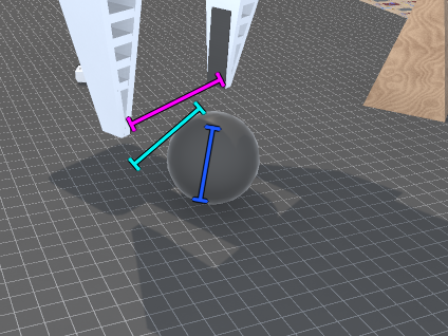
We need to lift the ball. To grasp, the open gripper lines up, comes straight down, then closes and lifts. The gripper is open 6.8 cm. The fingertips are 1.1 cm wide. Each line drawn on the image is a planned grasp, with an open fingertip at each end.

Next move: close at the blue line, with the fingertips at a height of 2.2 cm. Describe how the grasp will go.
It's held firmly, and lifts cleanly.
